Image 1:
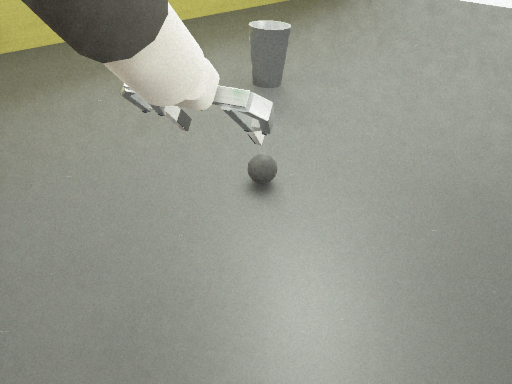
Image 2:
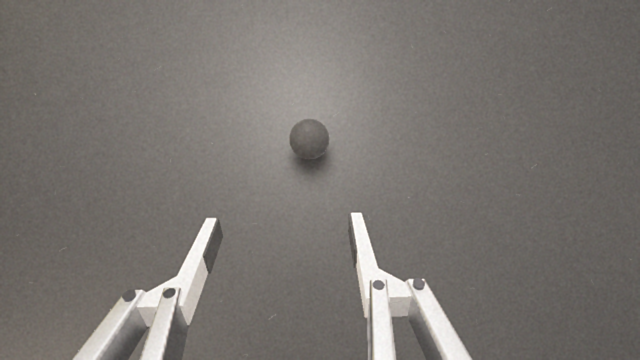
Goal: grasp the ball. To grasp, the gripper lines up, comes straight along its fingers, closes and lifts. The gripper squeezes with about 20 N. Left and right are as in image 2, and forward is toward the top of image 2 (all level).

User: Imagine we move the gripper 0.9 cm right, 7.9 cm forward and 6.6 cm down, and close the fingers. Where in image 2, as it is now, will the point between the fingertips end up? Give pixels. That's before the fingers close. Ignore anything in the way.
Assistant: (308, 138)

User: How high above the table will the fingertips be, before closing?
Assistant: 2.0 cm

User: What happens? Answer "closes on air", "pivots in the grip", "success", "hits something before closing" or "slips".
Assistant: success

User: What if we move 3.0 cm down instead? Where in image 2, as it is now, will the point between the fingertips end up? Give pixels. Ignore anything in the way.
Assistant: (290, 233)

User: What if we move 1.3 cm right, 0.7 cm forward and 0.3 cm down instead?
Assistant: (310, 212)

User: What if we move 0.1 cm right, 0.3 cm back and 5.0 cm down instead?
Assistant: (294, 242)

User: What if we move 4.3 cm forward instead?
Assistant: (287, 147)

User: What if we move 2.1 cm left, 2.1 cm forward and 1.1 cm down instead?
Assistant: (250, 191)

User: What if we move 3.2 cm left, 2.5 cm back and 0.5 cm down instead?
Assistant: (221, 276)

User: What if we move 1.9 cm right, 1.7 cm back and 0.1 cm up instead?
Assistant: (321, 258)
